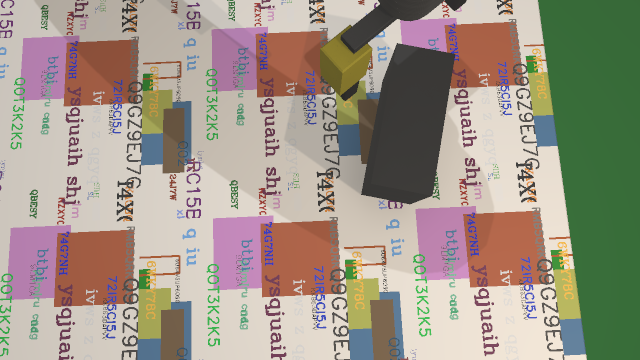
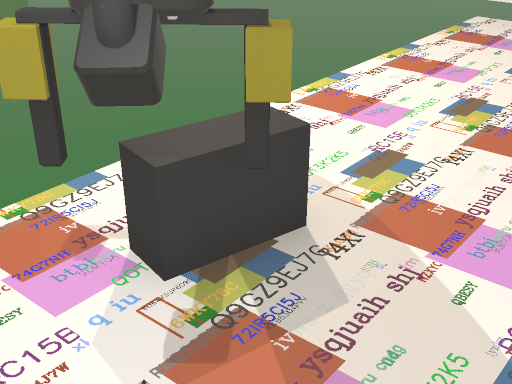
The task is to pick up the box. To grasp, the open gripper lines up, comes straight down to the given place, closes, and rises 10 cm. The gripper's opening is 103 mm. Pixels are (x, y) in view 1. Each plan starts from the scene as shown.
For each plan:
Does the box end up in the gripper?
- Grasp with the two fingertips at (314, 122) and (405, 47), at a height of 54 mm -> No.
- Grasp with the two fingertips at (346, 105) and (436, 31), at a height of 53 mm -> No.
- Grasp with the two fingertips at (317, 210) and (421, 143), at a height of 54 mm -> No.
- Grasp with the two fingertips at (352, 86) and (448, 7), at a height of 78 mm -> No.
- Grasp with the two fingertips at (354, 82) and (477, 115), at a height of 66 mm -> Yes.
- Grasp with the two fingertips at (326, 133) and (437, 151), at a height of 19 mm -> Yes.
